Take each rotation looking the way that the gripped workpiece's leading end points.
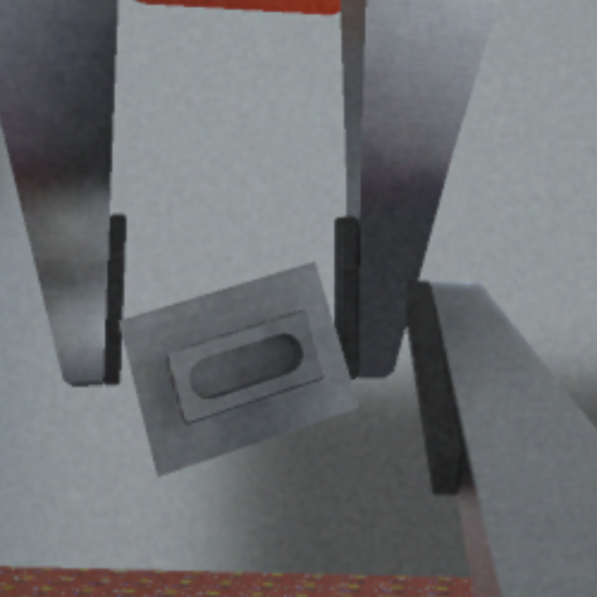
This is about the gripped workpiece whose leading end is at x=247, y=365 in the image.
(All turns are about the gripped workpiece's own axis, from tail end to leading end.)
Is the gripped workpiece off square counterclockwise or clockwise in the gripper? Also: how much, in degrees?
Clockwise, 16 deg

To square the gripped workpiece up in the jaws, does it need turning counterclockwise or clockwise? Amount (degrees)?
Counterclockwise, 16 deg
